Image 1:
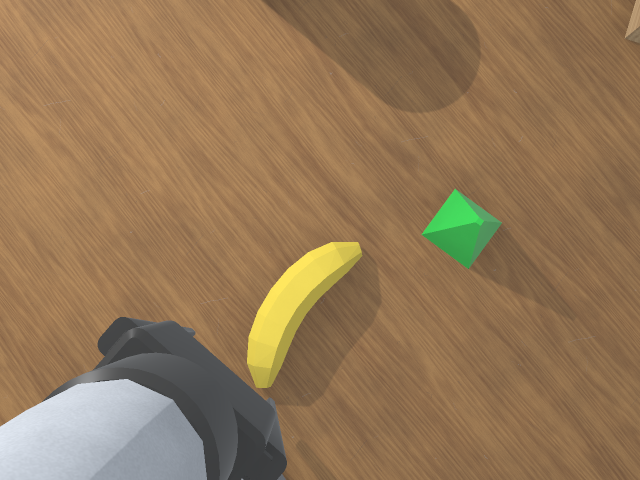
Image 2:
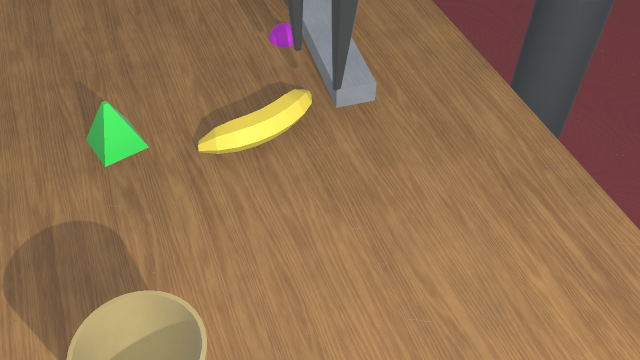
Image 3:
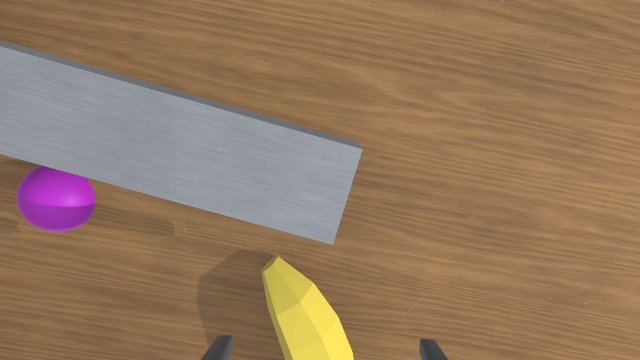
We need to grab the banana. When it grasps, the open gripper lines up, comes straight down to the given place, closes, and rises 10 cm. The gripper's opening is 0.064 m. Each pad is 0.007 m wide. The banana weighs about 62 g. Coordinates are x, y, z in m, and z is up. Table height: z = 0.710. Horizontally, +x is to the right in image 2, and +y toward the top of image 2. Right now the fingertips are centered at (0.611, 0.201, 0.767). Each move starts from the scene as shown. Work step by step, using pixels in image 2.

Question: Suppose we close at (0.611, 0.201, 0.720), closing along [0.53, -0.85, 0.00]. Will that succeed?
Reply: Open fingertips: (299, 88) and (333, 125)
Their height above the table: 0.010 m
Way in: clear.
The fingers overlap it by 0.009 m from their tips.
They meet a corner or a slope.
That's too steep for friction to hold.
Answer: No.

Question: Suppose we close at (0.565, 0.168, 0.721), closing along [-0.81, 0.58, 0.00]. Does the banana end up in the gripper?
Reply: Open fingertips: (241, 115) and (294, 142)
Their height above the table: 0.011 m
Way in: clear.
The fingers overlap it by 0.017 m from their tips.
Width at the pads: 0.034 m
Once gripped, the pads press on it about 15° from head-on.
Weight: about 62 g
Center of mass: (263, 122), 0.007 m horizontally from the middle of where it's gripped
The pads can hold that.
Answer: Yes

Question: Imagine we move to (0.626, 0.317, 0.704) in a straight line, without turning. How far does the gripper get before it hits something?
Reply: Path of the gripper's tip: (316, 68) to (329, 48)
Height above the table: 0.057 m to -0.006 m
After 0.073 m, a finger hits the steel bar at (344, 73).
Answer: About 0.073 m
